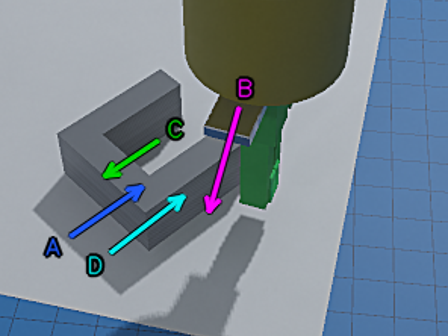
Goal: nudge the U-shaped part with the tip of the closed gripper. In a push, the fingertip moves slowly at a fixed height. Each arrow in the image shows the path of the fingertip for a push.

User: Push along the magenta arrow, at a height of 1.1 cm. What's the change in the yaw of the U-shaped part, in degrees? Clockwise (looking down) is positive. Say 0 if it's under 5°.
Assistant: 45
